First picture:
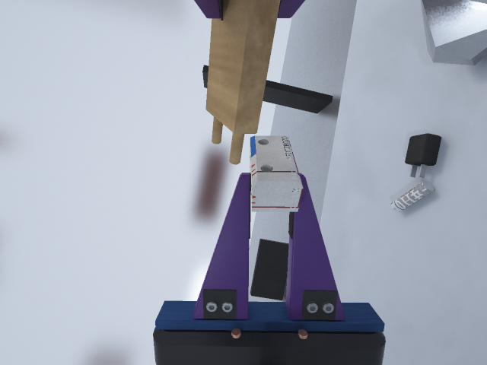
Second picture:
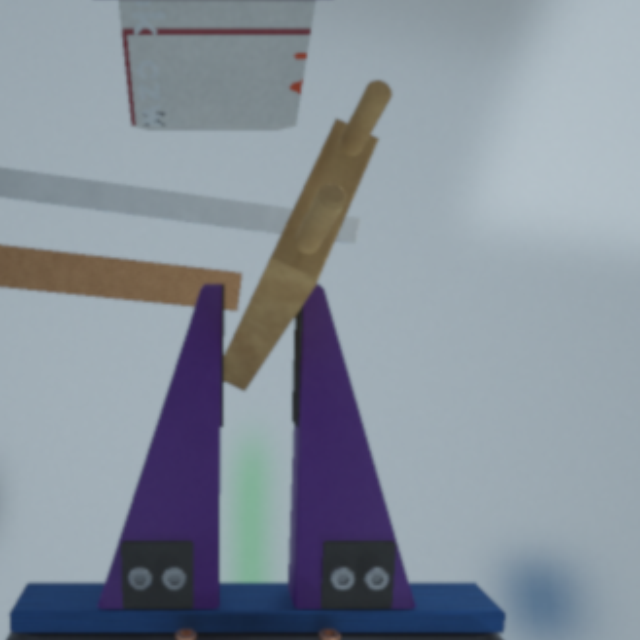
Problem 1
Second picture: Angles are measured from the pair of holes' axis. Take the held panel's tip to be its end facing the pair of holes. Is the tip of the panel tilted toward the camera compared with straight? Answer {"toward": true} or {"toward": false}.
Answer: {"toward": true}

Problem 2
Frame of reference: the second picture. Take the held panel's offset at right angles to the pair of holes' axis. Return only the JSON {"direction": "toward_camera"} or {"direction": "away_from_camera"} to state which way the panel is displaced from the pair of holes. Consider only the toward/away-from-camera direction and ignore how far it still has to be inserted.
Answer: {"direction": "toward_camera"}

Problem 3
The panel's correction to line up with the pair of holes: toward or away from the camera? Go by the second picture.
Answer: Away

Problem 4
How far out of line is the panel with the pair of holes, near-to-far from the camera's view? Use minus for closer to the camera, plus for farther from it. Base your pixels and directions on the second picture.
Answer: -7 mm

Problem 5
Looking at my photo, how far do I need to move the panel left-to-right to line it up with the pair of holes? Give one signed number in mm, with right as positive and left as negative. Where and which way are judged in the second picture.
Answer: -19 mm

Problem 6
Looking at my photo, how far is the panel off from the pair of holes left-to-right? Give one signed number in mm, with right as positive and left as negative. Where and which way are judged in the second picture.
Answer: +19 mm

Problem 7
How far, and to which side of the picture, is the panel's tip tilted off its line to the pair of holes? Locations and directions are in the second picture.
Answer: 10° to the right
